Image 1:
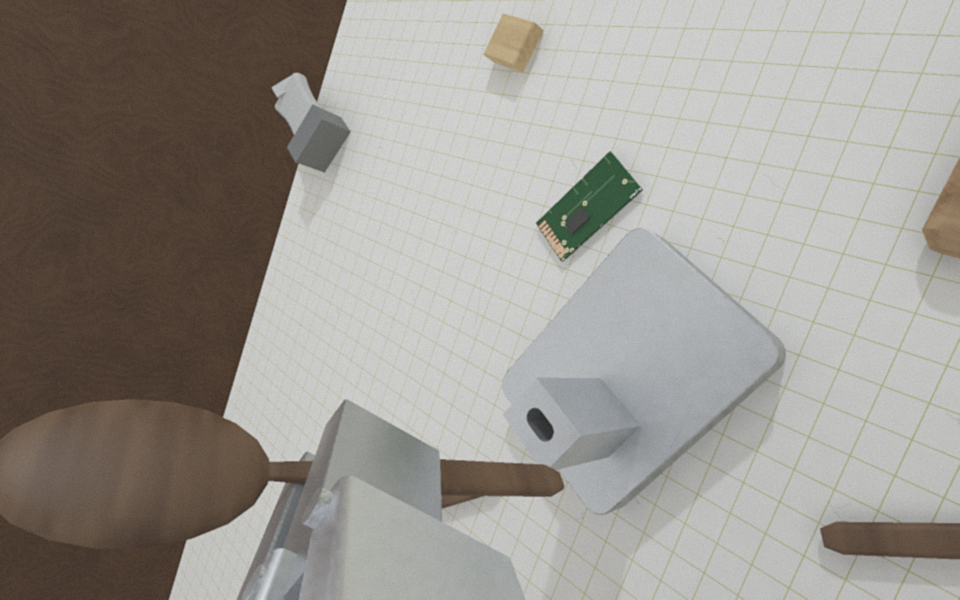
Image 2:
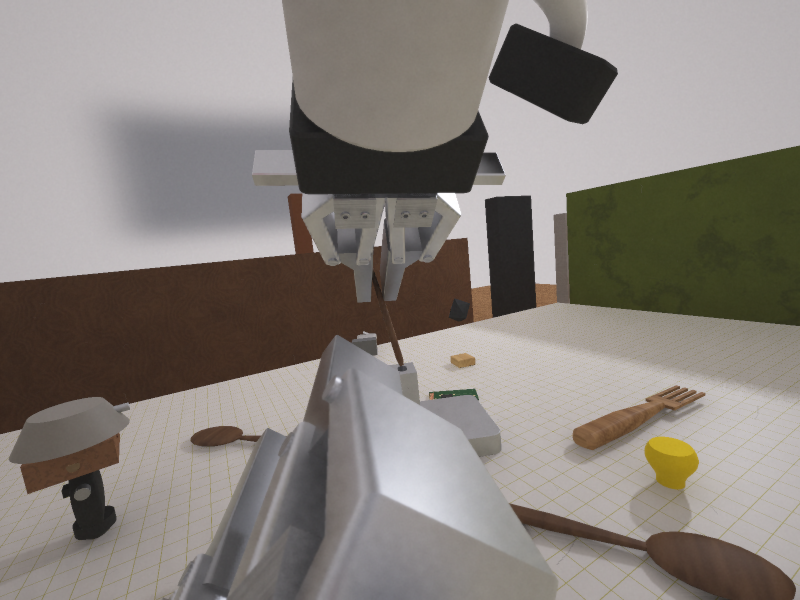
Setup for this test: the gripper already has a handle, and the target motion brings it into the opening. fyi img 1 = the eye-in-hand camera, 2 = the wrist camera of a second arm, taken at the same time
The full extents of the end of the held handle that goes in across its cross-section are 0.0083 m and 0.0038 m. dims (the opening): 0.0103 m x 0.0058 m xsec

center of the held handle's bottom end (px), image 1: [559, 480]
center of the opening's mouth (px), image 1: [539, 424]
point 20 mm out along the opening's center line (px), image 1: [496, 429]
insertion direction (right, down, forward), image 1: [0.62, 0.11, 0.77]
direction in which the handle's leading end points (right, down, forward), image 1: [0.85, 0.19, 0.49]
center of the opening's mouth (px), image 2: [402, 368]
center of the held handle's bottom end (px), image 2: [401, 365]
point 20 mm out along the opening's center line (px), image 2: [398, 337]
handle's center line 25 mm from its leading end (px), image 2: [389, 325]
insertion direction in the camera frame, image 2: [0.10, 0.98, 0.14]
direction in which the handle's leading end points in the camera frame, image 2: [0.31, 0.94, -0.16]
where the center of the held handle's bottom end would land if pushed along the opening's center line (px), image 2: [403, 377]
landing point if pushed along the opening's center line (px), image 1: [573, 476]
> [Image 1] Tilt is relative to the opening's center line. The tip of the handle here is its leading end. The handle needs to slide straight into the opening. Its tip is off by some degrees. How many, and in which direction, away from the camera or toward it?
19 degrees, toward the camera.
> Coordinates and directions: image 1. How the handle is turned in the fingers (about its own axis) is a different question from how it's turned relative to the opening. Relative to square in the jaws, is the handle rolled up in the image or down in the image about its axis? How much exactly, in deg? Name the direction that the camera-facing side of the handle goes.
11° down
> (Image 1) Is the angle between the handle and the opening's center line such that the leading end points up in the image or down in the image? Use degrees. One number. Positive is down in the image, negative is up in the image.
11
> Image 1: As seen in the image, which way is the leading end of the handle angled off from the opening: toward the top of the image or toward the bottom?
bottom
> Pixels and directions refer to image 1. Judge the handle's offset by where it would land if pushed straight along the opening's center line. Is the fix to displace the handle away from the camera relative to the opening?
Yes
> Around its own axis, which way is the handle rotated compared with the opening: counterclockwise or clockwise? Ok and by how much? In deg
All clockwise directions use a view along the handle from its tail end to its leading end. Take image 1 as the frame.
5° clockwise
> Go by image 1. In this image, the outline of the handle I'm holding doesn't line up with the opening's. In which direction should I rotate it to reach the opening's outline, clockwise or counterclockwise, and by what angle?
Counterclockwise, 5°.
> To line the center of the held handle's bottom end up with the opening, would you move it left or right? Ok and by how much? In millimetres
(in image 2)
0.0 mm
